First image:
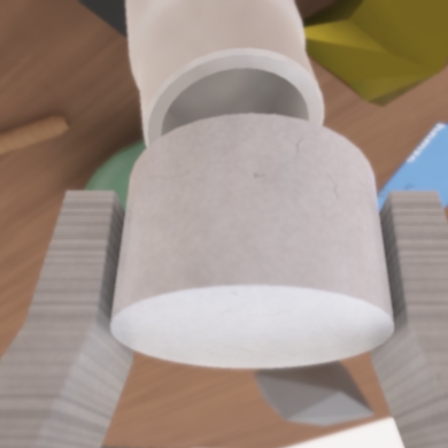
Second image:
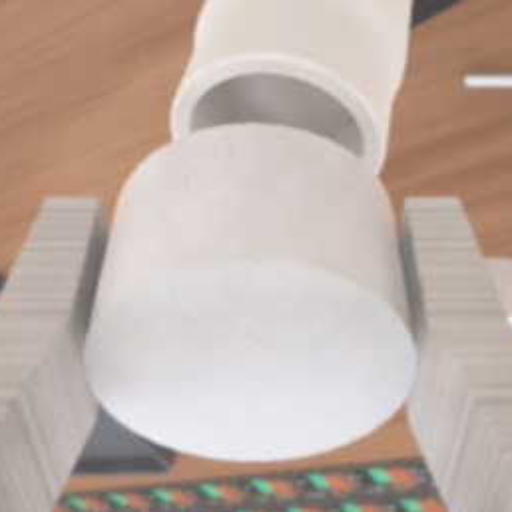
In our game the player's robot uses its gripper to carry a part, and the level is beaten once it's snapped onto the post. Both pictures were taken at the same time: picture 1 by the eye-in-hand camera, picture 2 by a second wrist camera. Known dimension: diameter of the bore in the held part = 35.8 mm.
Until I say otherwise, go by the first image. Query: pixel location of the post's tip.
(236, 134)
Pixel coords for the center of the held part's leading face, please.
(252, 198)
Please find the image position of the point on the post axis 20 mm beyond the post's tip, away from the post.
(255, 217)
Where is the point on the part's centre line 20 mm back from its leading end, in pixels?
(252, 310)
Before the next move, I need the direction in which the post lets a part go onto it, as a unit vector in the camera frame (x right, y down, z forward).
[-0.18, -0.85, 0.50]
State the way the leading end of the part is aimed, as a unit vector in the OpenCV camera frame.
[0.00, -0.91, 0.42]
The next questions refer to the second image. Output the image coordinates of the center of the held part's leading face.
(254, 232)
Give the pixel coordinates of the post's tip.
(275, 143)
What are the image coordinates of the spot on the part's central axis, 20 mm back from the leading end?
(251, 344)
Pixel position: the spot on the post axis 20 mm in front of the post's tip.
(250, 239)
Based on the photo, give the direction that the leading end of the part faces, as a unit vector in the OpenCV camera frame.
[0.00, -0.64, 0.77]
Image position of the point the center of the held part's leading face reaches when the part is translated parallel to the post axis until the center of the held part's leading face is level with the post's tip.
(276, 150)
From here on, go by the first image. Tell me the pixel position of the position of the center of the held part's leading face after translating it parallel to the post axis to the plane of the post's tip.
(235, 127)
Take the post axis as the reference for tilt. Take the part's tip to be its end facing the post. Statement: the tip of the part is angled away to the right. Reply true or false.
true
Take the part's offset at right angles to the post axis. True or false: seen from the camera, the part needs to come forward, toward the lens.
False
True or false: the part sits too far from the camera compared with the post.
False
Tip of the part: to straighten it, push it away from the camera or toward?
Away
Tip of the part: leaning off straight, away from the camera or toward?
Toward
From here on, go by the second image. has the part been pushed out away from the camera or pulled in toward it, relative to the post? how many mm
pushed out away from the camera, 1.7 mm
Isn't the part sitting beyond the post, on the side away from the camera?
Yes
